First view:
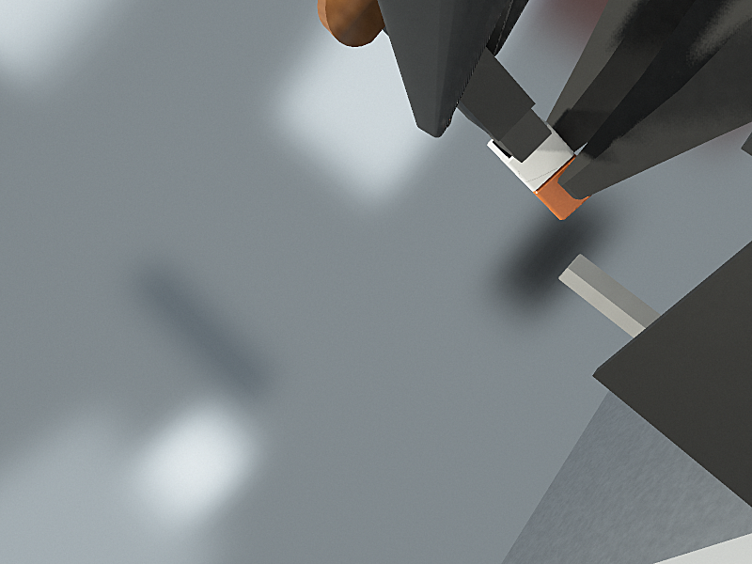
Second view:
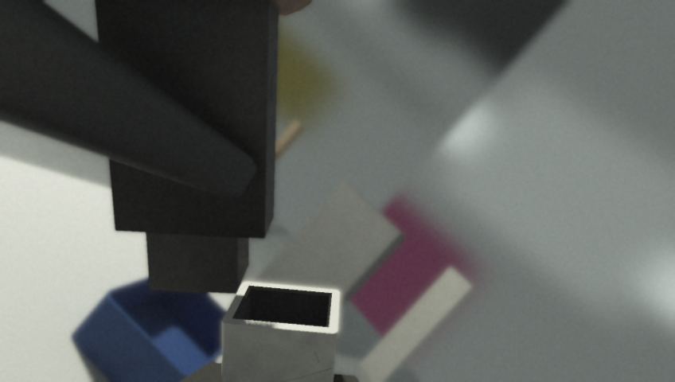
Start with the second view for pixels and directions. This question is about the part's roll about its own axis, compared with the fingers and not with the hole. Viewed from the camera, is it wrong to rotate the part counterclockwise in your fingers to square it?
No
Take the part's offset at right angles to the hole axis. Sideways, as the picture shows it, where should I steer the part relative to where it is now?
Further right
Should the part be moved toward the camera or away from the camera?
toward the camera
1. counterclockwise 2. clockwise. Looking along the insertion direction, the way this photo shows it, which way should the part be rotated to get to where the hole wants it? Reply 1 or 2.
2
